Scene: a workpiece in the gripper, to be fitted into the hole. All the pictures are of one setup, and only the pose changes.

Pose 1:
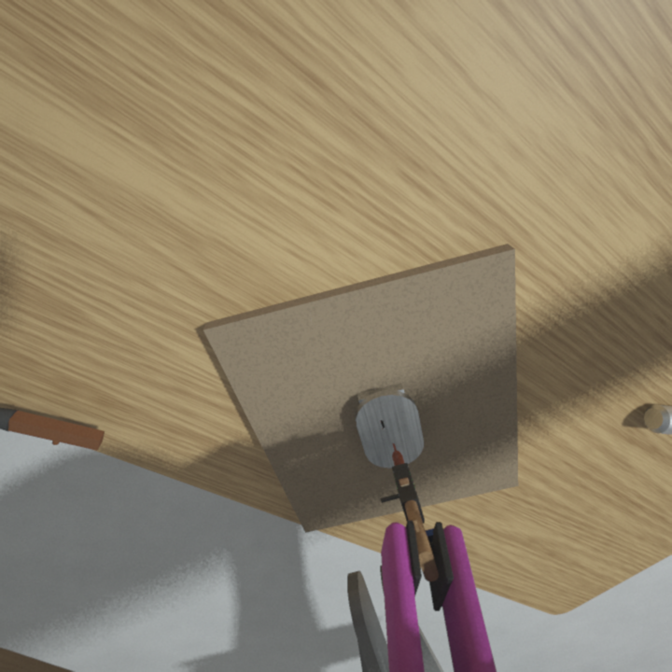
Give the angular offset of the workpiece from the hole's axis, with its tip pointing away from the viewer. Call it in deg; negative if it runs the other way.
15.3
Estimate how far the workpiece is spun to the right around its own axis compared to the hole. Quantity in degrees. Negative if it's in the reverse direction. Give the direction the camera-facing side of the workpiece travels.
-2.4
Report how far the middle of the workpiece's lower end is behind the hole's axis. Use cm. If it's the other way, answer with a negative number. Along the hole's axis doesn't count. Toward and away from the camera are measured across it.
0.21

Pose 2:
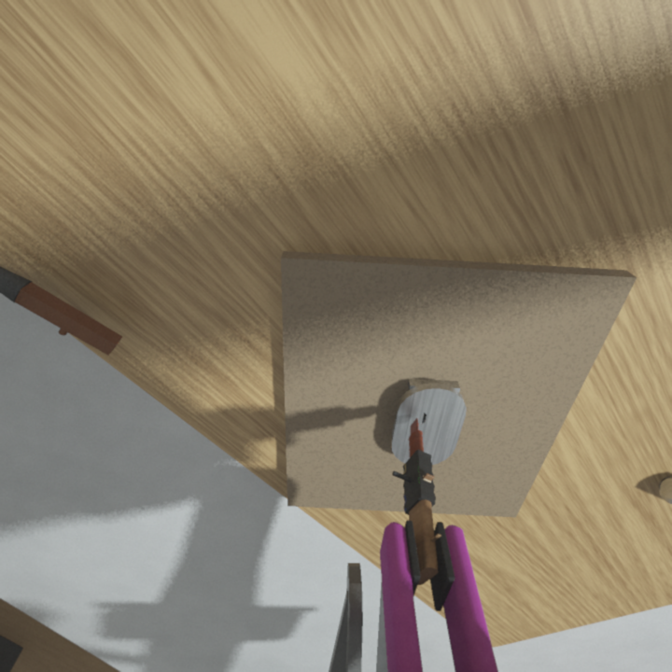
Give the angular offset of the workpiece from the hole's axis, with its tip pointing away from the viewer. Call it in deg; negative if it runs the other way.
1.9
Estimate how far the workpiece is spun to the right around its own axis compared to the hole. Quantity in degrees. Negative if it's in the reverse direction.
21.4
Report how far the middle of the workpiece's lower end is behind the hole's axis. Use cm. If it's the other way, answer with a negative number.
-0.12

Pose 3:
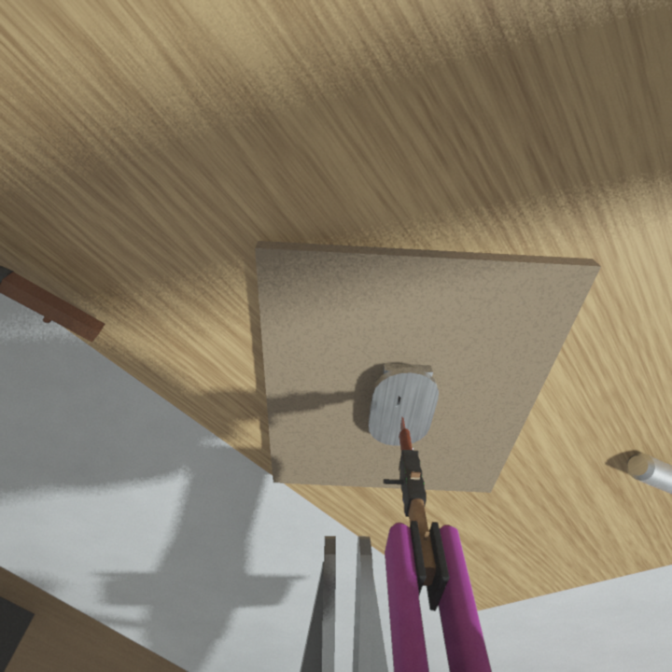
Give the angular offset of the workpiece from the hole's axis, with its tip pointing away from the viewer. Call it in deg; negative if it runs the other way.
3.2
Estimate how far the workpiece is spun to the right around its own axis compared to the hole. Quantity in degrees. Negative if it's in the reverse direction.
-0.8
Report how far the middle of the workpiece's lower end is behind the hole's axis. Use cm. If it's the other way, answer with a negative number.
0.00

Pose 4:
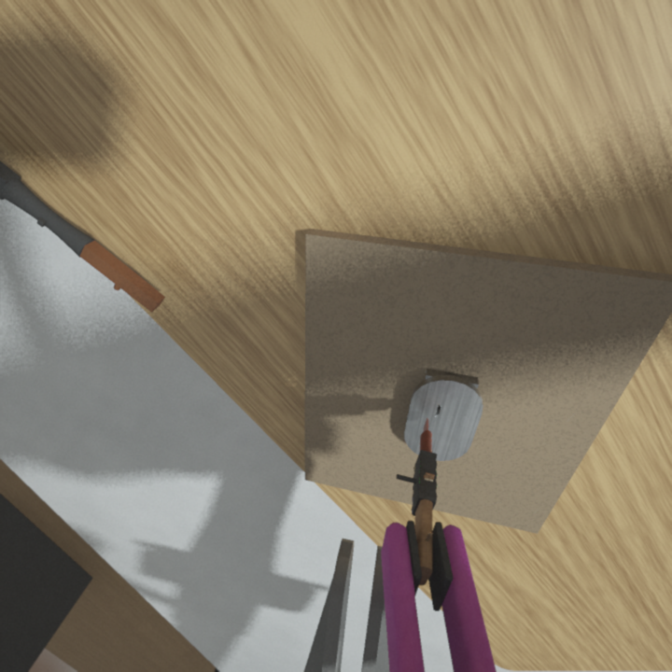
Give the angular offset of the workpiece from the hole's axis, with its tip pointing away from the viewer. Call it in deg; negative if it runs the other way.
0.1
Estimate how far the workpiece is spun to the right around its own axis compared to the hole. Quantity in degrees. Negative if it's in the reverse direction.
4.6
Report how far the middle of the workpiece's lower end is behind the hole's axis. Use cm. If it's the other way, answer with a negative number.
0.31

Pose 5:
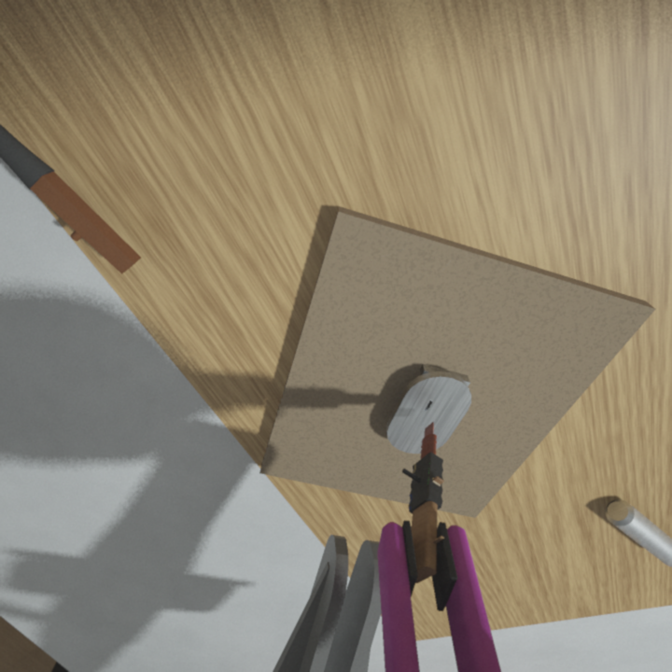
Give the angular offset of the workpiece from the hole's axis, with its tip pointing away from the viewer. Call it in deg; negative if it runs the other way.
5.4
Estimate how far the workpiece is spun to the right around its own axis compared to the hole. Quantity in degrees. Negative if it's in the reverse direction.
14.4
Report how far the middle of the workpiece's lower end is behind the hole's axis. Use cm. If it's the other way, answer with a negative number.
0.35

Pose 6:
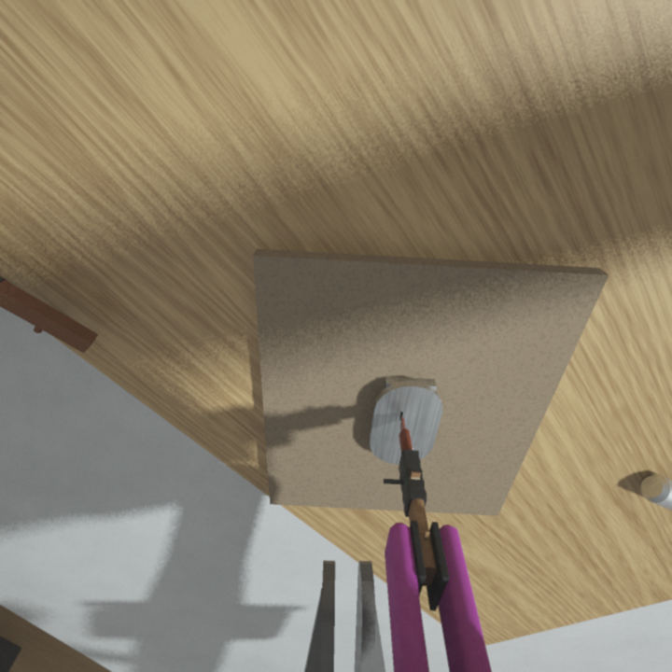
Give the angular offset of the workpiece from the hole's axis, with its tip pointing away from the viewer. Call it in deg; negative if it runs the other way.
0.0
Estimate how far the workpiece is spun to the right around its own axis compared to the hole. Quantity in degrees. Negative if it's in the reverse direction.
0.0
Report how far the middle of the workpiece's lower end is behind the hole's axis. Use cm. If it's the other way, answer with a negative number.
0.00

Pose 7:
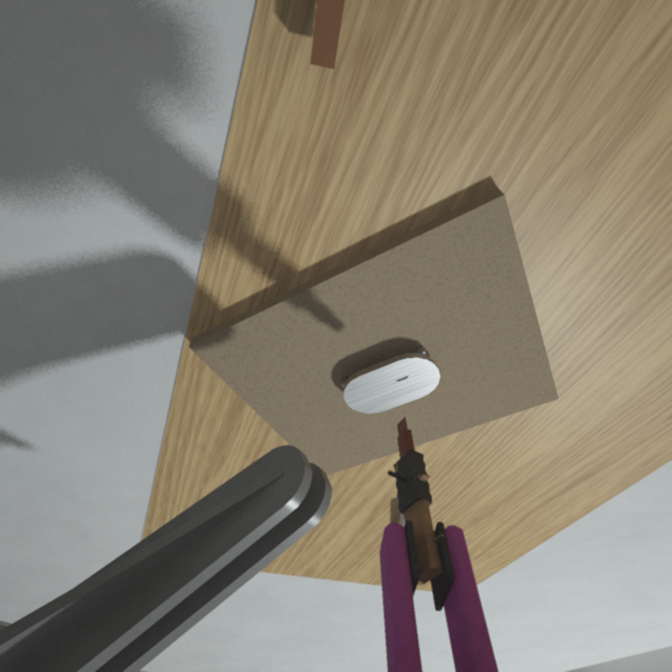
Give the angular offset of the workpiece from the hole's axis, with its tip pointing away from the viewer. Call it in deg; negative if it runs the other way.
6.6
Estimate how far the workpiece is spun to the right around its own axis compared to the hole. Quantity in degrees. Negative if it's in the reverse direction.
-30.2
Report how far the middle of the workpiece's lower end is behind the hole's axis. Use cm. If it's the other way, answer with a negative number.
-0.25

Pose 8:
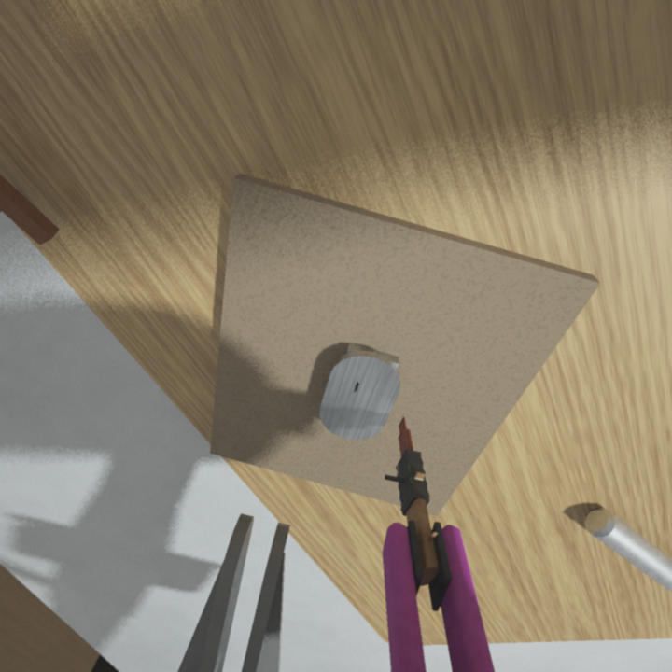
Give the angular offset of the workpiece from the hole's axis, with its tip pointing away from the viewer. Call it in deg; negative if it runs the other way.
0.5
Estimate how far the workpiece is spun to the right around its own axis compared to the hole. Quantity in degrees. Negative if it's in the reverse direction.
2.9
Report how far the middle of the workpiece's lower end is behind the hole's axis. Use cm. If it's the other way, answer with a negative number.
1.37
